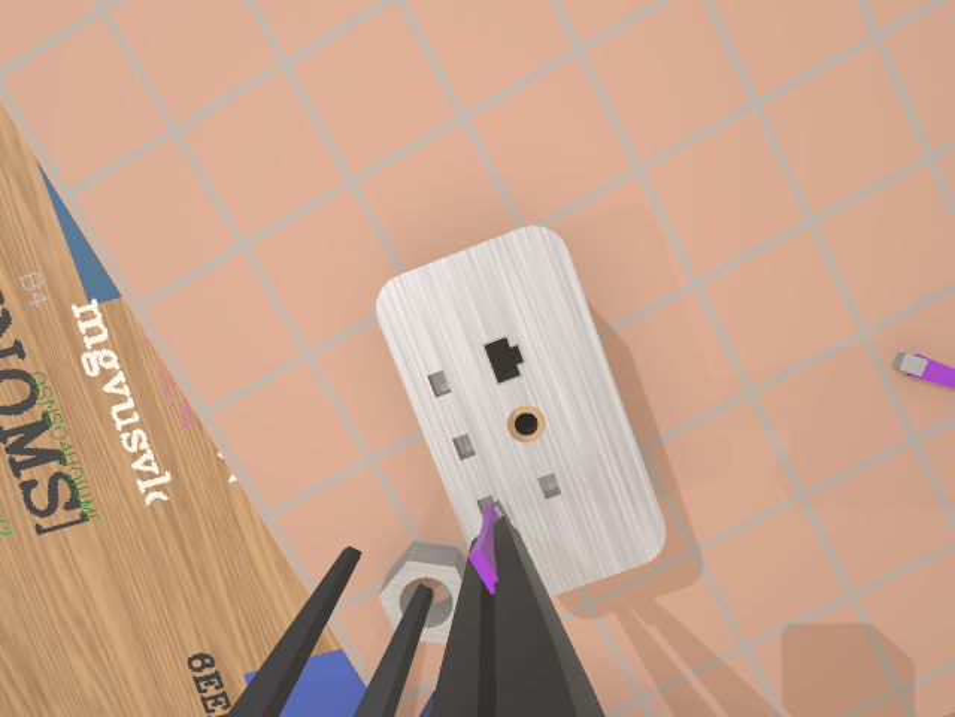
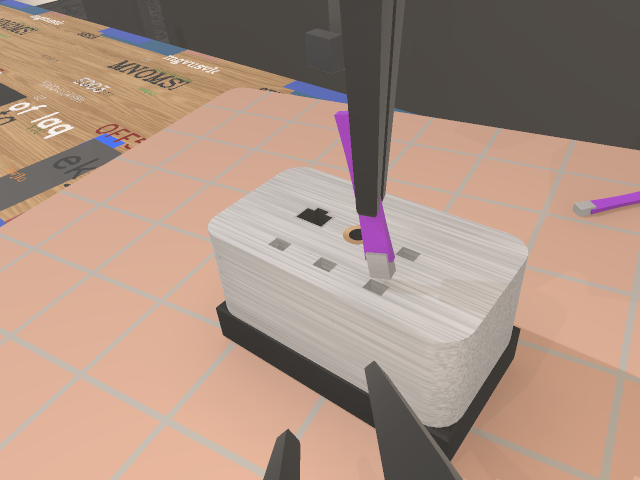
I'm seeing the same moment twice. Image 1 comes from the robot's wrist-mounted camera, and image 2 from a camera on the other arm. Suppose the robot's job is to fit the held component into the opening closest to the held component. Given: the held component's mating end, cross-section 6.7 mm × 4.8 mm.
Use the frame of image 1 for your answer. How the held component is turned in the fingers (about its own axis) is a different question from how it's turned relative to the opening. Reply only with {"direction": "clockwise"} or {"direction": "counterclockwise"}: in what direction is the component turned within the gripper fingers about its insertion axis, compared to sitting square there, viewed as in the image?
{"direction": "clockwise"}

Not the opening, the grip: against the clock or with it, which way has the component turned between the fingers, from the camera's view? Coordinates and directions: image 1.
with

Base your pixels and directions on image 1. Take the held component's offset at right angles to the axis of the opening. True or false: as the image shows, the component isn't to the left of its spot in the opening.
True

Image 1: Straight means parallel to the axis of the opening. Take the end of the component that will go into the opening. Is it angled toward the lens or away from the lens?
Away from the lens

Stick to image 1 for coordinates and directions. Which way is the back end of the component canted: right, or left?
It's canted left.

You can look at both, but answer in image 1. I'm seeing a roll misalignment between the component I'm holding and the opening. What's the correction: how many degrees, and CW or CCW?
11° CW

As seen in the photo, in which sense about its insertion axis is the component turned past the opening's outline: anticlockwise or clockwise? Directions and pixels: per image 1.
anticlockwise
